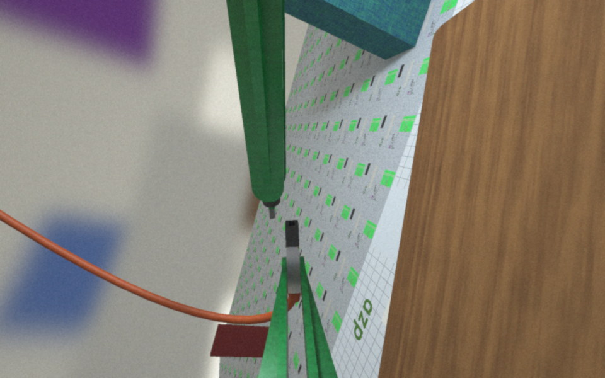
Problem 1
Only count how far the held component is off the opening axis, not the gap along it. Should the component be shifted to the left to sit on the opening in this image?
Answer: No
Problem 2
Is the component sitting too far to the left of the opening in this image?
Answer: Yes
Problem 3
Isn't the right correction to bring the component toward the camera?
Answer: Yes
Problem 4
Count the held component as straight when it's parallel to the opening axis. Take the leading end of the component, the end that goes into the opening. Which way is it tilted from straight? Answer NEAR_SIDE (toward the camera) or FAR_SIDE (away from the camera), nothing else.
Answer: FAR_SIDE
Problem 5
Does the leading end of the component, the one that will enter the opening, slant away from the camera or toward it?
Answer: away
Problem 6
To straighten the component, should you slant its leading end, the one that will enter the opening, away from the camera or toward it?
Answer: toward
